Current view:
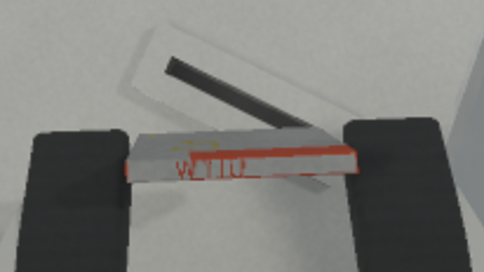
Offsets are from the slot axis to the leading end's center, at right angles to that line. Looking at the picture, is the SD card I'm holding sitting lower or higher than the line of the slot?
lower

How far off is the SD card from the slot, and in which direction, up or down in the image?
4.8 mm down

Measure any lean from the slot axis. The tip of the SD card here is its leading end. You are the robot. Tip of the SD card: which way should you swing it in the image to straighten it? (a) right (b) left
a

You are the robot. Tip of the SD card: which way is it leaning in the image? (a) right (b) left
b

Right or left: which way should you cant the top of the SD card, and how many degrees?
Left, 2 degrees

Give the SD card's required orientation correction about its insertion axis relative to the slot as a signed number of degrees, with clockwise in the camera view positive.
27°

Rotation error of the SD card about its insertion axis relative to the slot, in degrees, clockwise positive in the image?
-27

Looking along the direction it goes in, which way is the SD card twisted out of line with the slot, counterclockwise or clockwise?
It's twisted 27° counterclockwise out of line.

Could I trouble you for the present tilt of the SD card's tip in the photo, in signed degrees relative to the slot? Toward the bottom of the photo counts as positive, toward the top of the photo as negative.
-5°

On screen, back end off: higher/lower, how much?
Lower, 5°

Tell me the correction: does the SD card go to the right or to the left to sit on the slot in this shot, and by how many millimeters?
To the right, 2.3 millimeters
